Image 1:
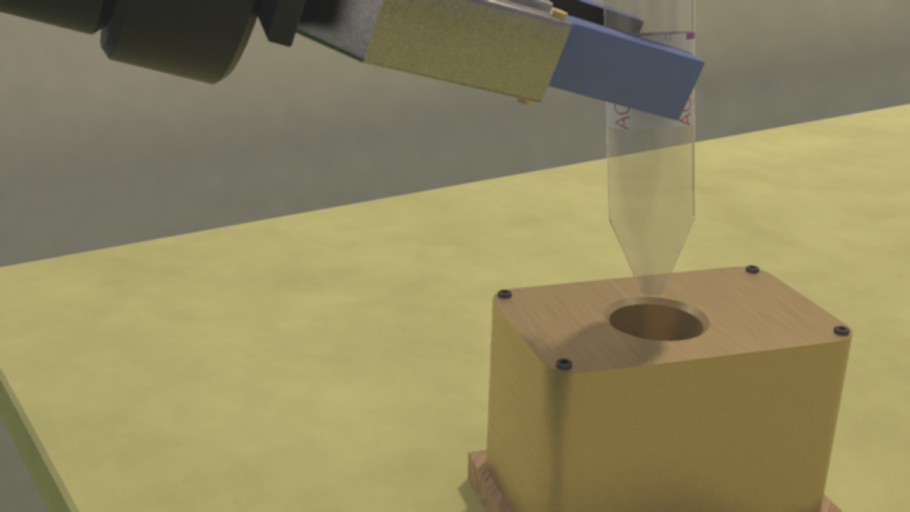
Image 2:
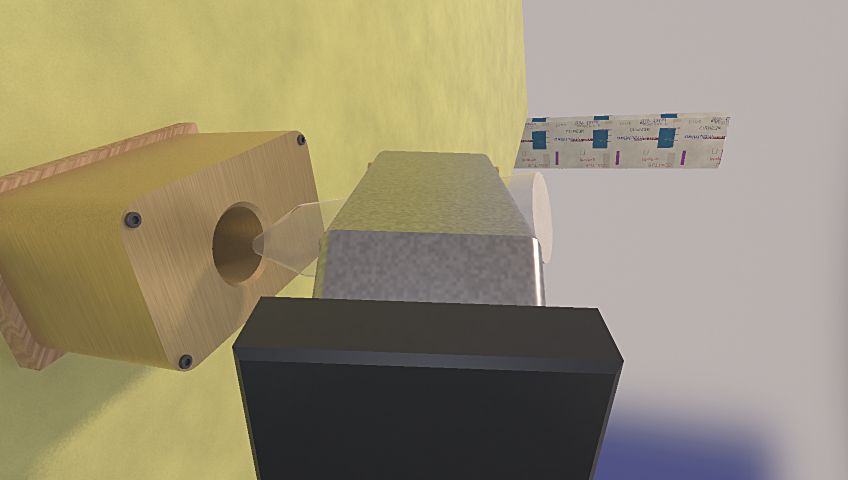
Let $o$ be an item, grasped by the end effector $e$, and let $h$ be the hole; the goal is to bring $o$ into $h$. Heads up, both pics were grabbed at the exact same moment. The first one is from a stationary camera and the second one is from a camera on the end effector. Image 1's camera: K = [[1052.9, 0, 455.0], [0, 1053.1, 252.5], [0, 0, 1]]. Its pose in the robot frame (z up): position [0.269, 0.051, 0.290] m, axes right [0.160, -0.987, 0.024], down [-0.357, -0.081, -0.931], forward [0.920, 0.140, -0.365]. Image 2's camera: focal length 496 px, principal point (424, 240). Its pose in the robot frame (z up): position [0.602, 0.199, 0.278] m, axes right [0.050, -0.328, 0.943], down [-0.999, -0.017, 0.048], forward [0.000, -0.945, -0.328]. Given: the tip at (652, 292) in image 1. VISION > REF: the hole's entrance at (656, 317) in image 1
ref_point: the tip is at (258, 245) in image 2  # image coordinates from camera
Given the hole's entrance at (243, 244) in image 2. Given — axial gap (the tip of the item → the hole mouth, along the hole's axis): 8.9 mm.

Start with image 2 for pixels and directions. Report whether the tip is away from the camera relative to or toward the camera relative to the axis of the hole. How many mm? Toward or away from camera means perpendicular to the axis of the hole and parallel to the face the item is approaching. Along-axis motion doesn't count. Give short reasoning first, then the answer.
Image 2: tip at (258, 245), hole at (243, 244)
Image 1: tip at (652, 292), hole at (656, 317)
Let g be the gap along the axis, d the offset away from image 2's camera, and s the offset downward in image 2
s ≈ -0.1 mm
In image 2 it looks 5.6 mm out along the axis: 0.78 g + 0.63 d = 5.6
In image 1 it looks -2.2 mm across the axis (right is positive): 1.0 d + 0.02 s = -2.2
Solving: g = 9.0 mm, d = -2.2 mm
=> toward, 2.2 mm
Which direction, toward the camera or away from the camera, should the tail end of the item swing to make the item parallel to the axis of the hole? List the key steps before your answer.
If it were straight, the item would be seen about 52° from end-on
It's seen about 47° from end-on
Its tail end leans 52 - 47 = 5° toward the camera, so its tip points away from the camera
=> away
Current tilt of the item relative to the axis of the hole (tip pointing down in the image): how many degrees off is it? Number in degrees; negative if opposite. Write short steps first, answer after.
Tip at (258, 245)
50 mm back along its center line: (366, 234)
If it were straight, that would be at (373, 252)
The difference has a component of 16.9 px up in the image
At about 2.79 px/mm, that's 16.9 / 2.79 = 6.1 mm
Its tail end leans asin(6.1 / 50) = 7° that way, so its tip points down in the image
=> 7
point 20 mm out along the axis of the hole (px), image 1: (662, 262)
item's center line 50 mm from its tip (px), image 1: (650, 142)
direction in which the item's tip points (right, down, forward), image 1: [0.06, 0.97, 0.23]
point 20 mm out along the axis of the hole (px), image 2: (285, 247)
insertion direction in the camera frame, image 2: [-0.94, -0.05, 0.33]
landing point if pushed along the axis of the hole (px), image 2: (240, 244)
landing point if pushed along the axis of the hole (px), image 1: (649, 317)
